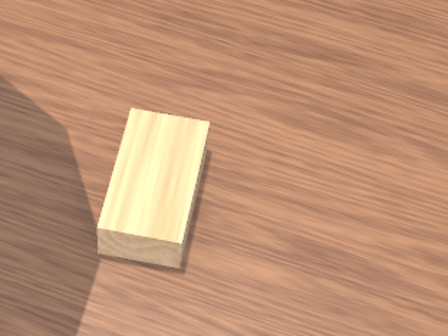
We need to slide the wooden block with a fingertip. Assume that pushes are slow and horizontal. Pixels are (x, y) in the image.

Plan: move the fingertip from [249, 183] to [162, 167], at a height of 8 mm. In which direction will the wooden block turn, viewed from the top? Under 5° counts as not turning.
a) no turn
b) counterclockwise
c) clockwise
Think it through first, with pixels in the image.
In the image, it goes mostly left.
The center of mass is at [154, 186].
The push's line passes above the center of mass.
Pushing left, above the center of mass, turns it counterclockwise.
Answer: b
